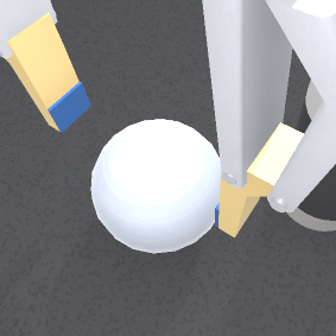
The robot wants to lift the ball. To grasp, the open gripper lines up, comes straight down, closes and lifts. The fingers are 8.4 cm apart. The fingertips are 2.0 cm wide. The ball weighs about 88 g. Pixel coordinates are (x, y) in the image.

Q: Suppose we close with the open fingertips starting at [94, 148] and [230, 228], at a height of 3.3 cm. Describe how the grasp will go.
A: It's held firmly, and lifts cleanly.
